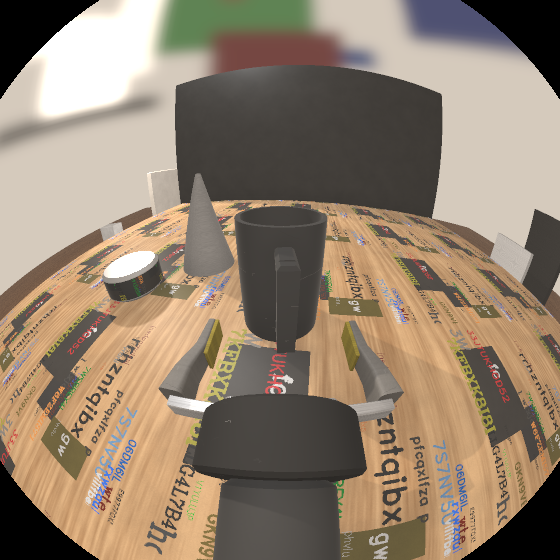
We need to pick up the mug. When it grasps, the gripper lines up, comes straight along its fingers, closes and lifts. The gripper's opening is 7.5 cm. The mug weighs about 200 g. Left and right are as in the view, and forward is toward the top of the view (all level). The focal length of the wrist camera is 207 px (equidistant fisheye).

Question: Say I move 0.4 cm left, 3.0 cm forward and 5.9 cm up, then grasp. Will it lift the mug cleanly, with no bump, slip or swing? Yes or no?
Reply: No

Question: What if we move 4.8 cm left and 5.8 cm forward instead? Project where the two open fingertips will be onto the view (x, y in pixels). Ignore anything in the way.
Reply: (185, 279) and (269, 280)

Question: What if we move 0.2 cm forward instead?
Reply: (222, 325) and (342, 326)

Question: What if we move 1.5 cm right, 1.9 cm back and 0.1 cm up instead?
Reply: (241, 352) and (375, 350)

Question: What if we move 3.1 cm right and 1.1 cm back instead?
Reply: (271, 342) and (393, 338)

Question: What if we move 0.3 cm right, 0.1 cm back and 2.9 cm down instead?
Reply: (232, 358) and (338, 359)
